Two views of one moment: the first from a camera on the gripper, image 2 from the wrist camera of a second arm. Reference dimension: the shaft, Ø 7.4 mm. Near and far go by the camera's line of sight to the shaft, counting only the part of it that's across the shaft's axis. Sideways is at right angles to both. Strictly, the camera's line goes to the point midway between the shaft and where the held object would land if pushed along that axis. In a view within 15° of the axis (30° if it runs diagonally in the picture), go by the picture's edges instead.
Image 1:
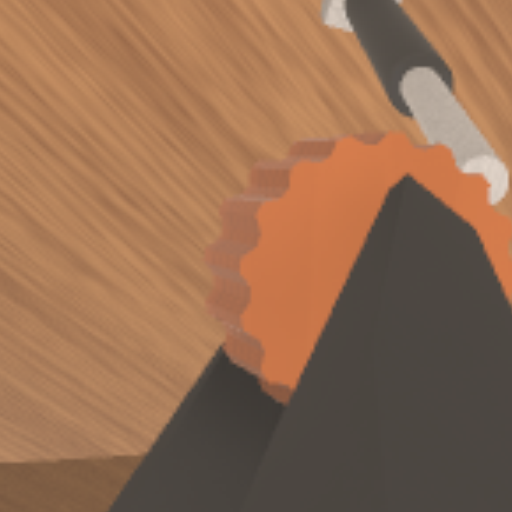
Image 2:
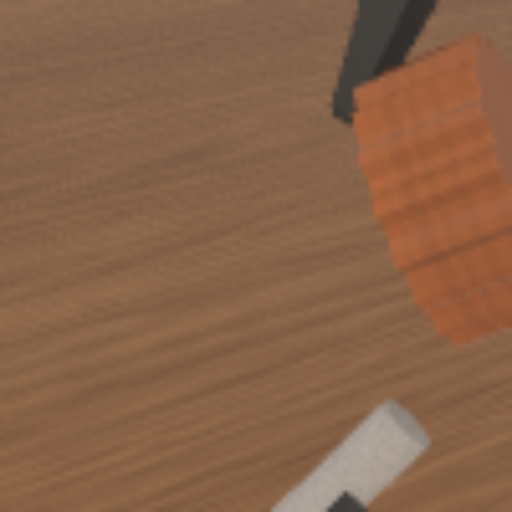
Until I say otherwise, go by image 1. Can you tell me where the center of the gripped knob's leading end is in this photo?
(338, 274)

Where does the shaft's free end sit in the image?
(482, 182)

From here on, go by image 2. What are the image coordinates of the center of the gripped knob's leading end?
(414, 214)

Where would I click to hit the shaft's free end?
(407, 423)

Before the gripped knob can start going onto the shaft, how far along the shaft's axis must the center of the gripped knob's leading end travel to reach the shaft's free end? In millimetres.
15.3 mm

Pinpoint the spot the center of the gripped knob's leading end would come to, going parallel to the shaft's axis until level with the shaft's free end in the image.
(327, 301)

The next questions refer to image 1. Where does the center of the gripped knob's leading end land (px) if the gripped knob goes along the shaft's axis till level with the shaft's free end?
(327, 229)

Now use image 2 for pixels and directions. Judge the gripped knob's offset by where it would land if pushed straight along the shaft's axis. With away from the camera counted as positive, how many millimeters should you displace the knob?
-13.6 mm

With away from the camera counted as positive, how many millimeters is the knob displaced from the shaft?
13.6 mm

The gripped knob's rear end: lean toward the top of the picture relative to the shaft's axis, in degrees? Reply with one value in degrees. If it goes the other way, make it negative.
-23

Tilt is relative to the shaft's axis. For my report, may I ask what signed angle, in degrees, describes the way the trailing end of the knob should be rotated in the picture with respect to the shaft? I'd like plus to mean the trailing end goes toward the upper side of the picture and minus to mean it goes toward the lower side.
+23°

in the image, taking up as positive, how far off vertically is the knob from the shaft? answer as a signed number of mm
+17.2 mm

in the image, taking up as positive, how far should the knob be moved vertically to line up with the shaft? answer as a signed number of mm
-17.2 mm

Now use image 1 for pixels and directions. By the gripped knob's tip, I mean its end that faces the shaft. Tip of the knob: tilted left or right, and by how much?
Left by 21°

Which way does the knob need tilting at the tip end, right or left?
Right
